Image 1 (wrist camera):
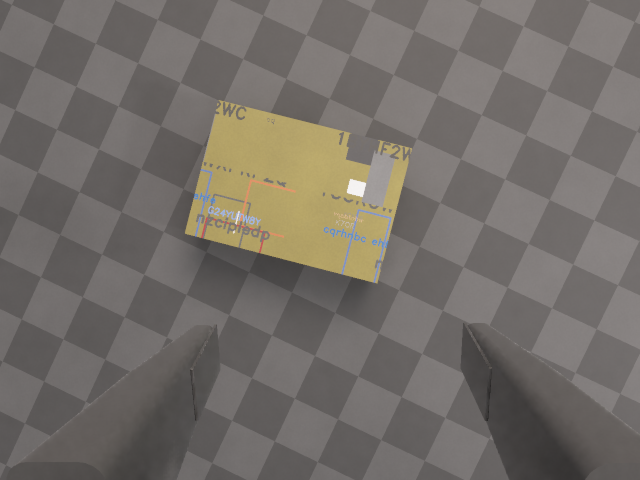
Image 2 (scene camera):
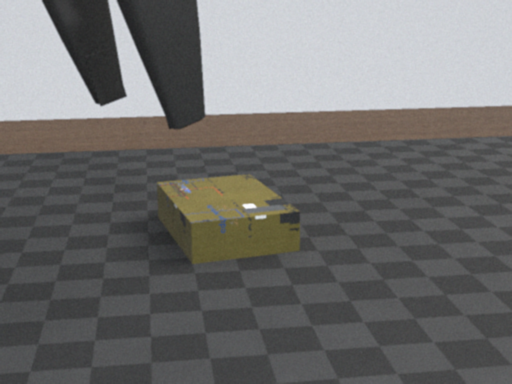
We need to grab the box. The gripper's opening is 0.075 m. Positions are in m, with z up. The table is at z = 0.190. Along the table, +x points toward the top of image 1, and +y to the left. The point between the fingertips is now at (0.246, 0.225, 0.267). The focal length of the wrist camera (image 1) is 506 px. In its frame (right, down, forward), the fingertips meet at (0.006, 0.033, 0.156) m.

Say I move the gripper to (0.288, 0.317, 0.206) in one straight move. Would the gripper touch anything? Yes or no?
Yes

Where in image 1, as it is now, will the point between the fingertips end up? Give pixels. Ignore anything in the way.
(128, 217)

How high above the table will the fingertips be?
0.016 m

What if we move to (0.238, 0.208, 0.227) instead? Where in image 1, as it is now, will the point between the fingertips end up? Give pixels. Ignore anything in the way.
(384, 343)

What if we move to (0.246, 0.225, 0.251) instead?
(339, 336)
